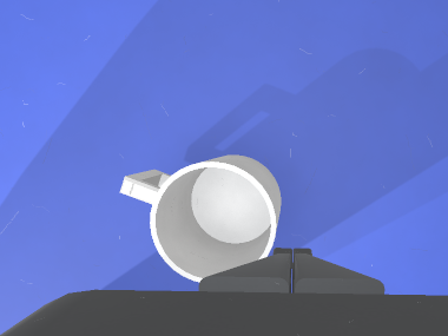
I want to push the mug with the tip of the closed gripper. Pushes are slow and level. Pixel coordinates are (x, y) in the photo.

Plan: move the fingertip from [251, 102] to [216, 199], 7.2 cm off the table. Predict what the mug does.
It slides along with almost no turn.
